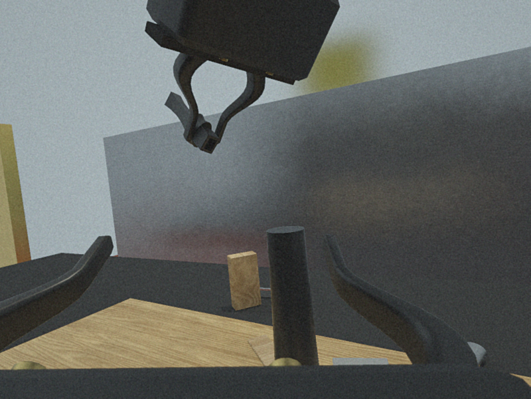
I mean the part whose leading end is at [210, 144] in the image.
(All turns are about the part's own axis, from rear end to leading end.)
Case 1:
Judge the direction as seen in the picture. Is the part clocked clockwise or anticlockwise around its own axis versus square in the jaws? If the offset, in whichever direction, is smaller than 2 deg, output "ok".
clockwise
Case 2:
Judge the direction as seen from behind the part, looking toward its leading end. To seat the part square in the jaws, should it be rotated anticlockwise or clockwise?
clockwise
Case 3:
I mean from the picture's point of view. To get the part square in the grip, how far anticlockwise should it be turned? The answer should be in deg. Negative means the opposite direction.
13
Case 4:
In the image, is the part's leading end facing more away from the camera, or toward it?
toward
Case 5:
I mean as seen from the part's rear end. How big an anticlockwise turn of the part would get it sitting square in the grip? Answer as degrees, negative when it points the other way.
-13
